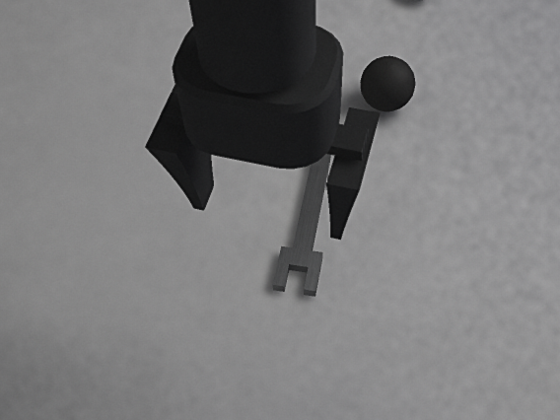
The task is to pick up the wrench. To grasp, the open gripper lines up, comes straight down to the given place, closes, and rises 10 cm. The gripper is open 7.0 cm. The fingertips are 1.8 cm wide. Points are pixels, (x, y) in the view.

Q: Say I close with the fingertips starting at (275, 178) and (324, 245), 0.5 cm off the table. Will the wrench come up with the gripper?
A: No
